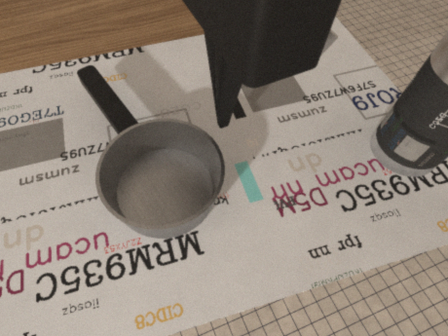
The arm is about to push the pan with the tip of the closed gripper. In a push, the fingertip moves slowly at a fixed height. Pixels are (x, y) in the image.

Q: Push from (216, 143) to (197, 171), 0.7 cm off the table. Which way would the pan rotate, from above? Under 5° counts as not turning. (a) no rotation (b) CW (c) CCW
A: b

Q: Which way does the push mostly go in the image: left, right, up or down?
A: down
